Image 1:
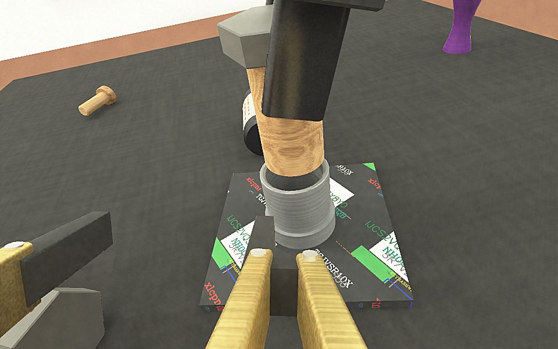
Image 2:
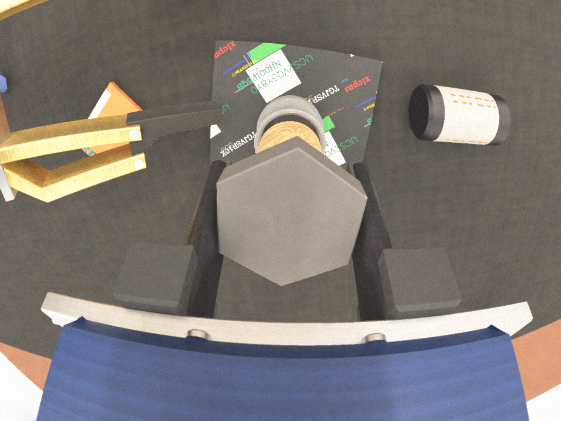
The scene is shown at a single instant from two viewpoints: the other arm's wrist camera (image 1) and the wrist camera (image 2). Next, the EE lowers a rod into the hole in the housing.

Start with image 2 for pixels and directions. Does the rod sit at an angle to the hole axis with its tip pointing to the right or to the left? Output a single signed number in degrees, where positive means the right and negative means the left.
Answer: 0
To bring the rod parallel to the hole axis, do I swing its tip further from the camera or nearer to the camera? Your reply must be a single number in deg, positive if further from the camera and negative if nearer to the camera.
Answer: 0
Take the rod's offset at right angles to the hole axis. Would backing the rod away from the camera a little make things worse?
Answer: Yes
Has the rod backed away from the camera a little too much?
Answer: Yes
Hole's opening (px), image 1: (293, 169)
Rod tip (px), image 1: (294, 157)
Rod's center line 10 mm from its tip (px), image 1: (292, 140)
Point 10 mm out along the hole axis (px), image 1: (291, 153)
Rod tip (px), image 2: (289, 151)
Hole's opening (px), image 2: (290, 144)
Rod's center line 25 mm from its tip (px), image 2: (289, 171)
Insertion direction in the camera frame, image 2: [0.03, -0.49, 0.87]
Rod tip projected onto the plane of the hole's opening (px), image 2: (289, 146)
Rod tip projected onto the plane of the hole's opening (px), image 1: (295, 169)
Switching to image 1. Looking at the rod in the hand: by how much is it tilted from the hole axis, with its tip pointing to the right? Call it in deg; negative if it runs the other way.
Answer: 0
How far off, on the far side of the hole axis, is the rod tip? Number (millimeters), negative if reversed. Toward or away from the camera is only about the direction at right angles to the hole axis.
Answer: -0.1
